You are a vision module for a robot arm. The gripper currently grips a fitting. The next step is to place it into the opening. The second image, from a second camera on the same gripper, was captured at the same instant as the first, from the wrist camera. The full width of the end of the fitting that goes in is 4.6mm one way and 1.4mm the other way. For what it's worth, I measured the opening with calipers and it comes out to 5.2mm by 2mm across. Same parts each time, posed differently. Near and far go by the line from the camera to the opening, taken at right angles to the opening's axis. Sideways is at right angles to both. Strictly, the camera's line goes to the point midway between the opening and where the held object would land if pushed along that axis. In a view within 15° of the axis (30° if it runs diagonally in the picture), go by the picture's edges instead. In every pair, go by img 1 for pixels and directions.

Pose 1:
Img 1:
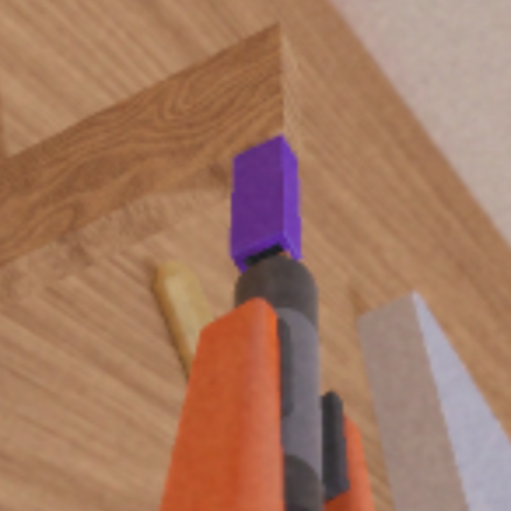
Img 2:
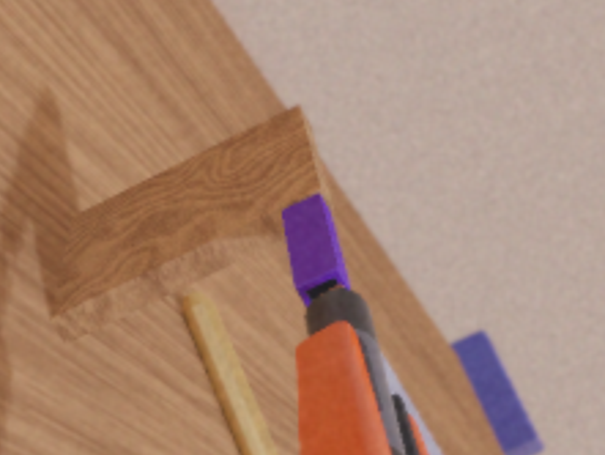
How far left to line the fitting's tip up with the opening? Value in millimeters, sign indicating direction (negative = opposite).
1.3
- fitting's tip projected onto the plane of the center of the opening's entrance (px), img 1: [275, 255]
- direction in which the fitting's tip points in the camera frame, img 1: [0.03, -0.27, 0.96]
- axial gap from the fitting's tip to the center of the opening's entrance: 1.4 mm

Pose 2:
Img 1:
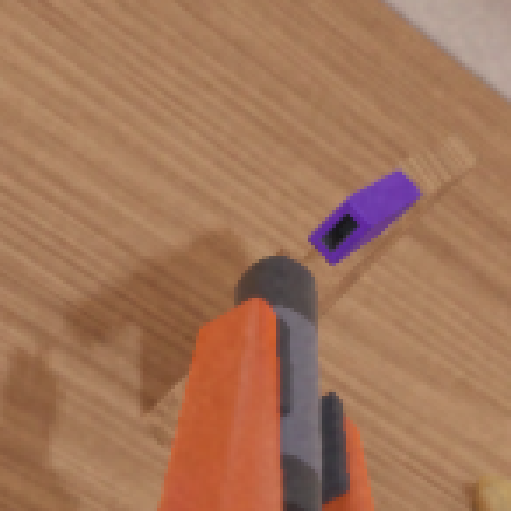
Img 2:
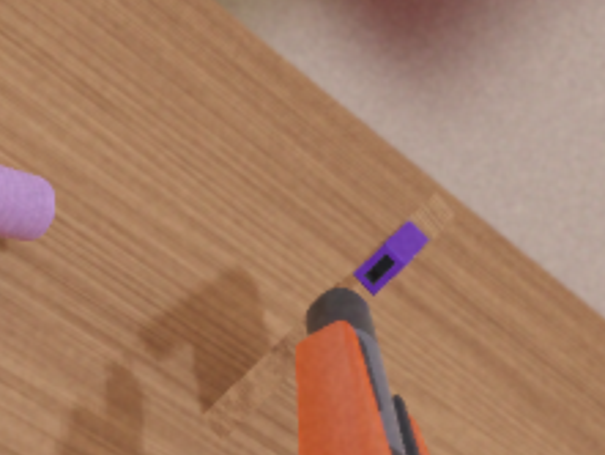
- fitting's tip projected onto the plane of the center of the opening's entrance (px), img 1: [289, 252]
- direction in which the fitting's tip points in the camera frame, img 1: [0.03, -0.27, 0.96]
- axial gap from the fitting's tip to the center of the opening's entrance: 6.6 mm

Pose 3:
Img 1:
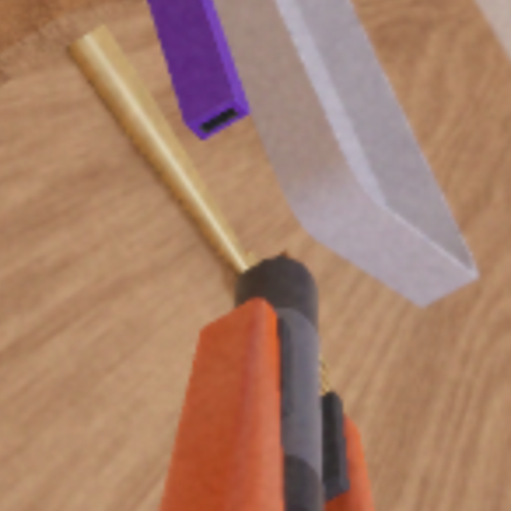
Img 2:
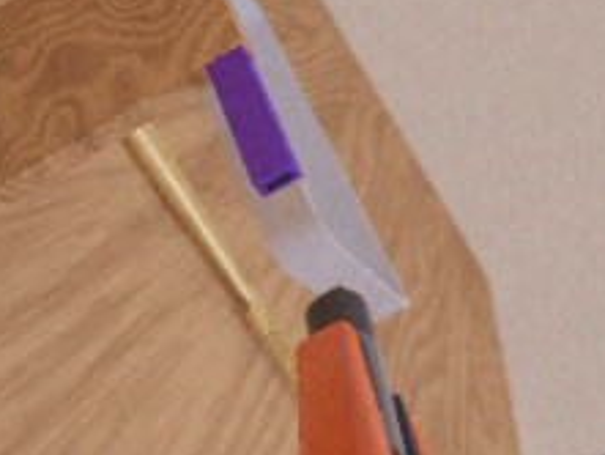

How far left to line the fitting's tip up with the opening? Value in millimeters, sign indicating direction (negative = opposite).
1.4
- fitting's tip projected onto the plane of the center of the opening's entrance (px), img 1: [232, 129]
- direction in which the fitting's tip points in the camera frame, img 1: [0.03, -0.27, 0.96]
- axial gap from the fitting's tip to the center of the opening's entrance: 22.8 mm
